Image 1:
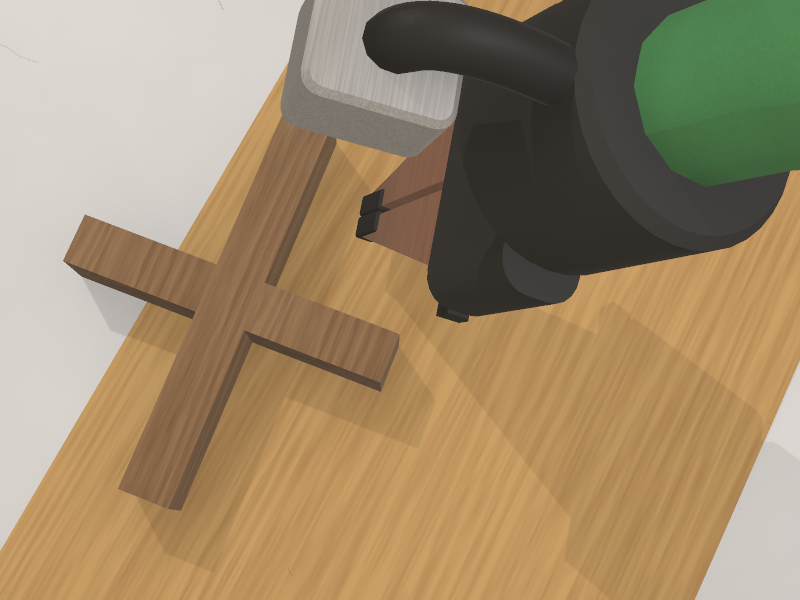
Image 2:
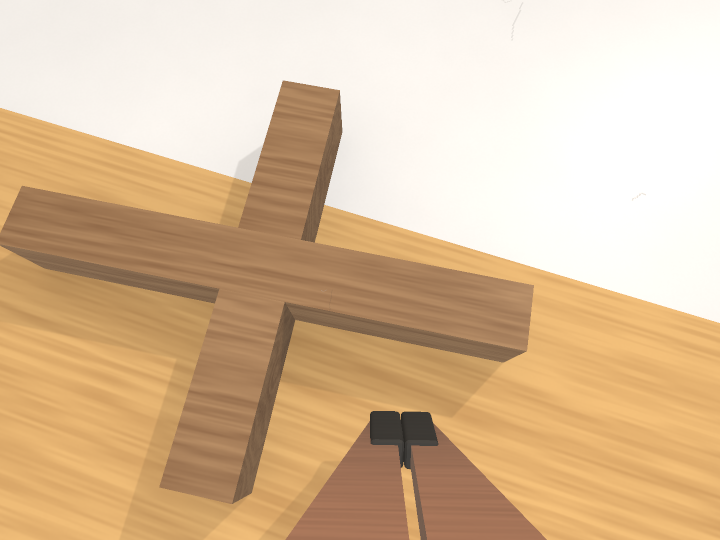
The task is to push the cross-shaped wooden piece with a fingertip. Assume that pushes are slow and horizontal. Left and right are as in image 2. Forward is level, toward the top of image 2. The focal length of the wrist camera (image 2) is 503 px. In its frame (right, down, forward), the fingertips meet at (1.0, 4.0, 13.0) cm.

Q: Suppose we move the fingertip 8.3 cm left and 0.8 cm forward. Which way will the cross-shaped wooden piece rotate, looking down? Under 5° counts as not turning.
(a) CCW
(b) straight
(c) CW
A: c

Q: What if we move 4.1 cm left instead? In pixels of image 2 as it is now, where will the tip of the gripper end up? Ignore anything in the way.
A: (240, 423)

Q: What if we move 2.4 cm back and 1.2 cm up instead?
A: (406, 538)

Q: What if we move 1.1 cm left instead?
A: (356, 423)

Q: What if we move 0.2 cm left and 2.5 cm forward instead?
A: (392, 328)

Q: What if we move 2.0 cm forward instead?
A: (398, 347)
